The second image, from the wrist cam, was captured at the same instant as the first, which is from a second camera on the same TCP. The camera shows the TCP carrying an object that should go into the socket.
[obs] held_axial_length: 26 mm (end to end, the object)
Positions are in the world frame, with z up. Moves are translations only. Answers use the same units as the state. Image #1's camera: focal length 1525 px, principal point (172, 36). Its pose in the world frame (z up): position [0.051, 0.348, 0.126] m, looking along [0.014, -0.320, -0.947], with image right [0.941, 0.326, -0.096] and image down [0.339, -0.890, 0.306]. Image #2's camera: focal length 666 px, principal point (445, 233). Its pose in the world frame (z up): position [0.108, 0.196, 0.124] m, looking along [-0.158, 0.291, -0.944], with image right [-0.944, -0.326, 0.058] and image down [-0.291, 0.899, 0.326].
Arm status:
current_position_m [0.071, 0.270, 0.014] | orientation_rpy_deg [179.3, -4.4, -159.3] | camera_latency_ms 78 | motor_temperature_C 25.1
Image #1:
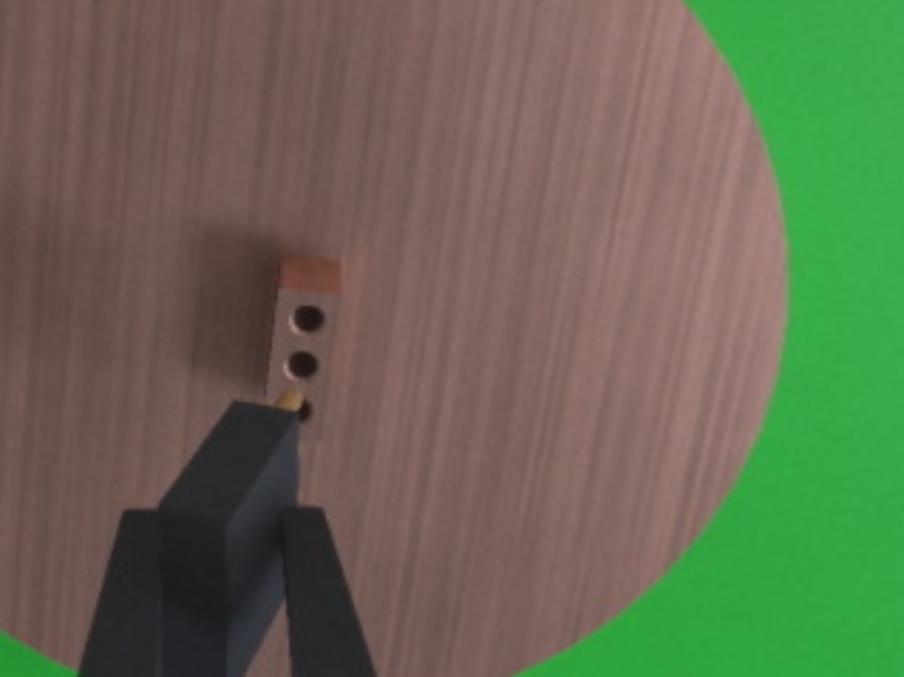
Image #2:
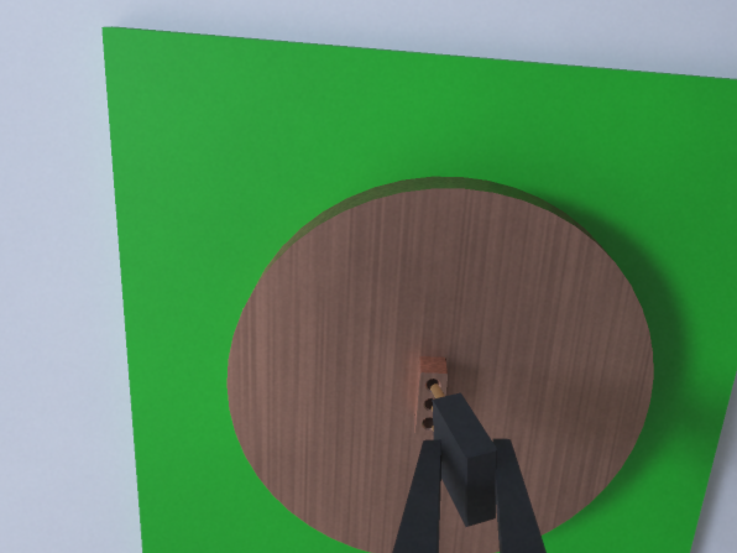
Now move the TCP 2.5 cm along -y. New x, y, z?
[0.071, 0.245, 0.014]
